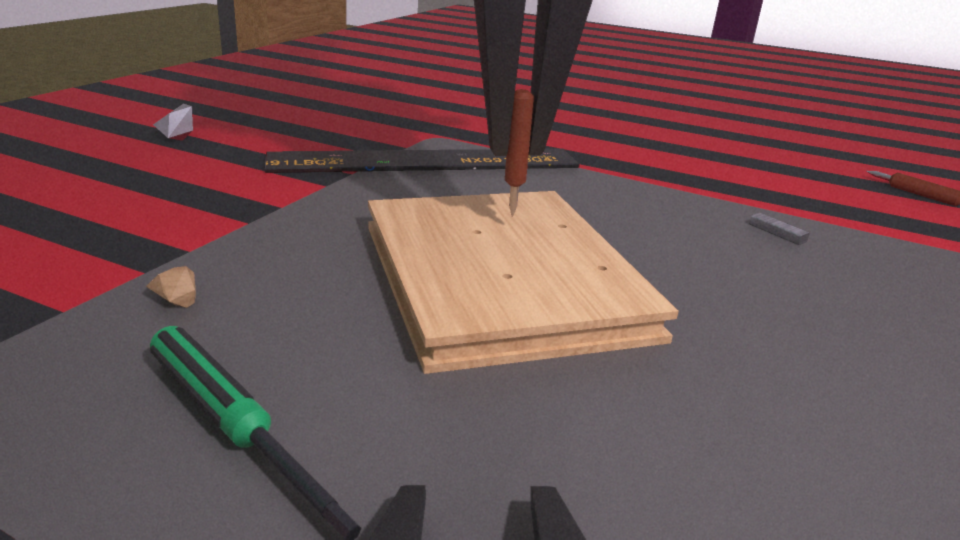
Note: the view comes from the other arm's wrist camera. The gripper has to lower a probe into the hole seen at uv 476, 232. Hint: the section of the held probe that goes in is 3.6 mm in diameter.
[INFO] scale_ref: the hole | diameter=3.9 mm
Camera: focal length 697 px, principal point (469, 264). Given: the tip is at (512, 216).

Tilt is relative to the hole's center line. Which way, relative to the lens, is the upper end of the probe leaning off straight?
Toward the lens
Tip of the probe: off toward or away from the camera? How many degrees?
Away, 2°
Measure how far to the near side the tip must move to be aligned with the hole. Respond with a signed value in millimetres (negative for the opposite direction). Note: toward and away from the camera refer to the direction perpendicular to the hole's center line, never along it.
5.7
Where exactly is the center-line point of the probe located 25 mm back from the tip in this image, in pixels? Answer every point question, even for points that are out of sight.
(516, 163)
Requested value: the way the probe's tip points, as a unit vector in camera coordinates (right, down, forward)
[-0.04, 0.87, 0.49]
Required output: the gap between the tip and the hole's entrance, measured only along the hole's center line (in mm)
6.1
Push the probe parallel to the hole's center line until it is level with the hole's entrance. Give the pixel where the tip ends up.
(511, 229)
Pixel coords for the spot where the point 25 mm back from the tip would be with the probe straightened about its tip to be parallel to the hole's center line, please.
(517, 162)
